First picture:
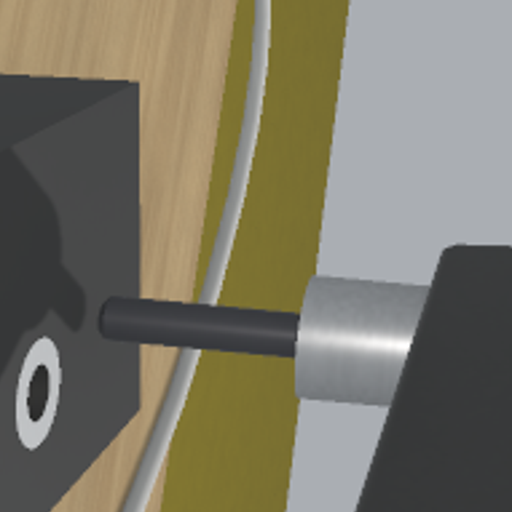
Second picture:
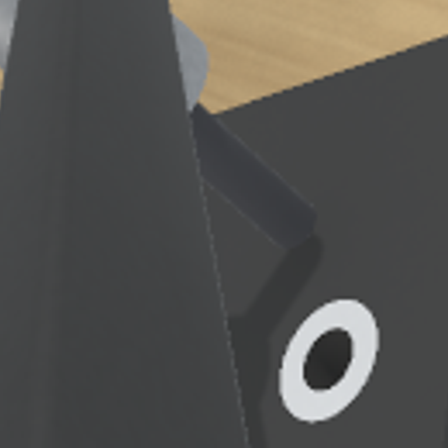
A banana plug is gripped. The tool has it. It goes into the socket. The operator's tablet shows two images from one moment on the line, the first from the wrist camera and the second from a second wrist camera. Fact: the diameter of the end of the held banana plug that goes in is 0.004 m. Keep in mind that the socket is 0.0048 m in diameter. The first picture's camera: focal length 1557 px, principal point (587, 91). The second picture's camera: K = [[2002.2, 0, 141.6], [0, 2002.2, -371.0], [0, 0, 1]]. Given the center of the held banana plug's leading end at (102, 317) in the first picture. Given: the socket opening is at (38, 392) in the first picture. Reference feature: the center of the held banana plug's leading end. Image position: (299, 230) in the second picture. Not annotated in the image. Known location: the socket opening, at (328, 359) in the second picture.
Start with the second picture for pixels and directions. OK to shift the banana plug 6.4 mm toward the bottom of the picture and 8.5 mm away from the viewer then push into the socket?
Not yet. That move goes the wrong way. Swing the banana plug's rear end 4.4° toward the bottom of the picture, pivoting on its tip. Move the banana plug 6.4 mm toward the bottom of the picture and 8.5 mm toward the viewer. Then push it straight in.
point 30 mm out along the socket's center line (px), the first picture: (400, 415)
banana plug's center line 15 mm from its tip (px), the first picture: (272, 333)
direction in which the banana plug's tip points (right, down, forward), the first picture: [-0.99, -0.10, -0.02]
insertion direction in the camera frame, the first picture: [-1.00, -0.05, 0.04]
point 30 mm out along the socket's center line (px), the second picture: (31, 152)
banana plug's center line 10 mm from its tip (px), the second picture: (218, 156)
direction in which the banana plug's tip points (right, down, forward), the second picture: [0.63, 0.66, 0.40]
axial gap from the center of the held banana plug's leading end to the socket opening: 1.8 mm
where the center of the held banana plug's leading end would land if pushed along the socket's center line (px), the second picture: (315, 241)
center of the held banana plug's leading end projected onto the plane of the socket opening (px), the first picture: (82, 316)
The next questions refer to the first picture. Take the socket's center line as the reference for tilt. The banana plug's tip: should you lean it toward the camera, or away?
away
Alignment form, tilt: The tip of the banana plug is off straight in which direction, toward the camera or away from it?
The tip is off straight by 4.1° toward the camera.
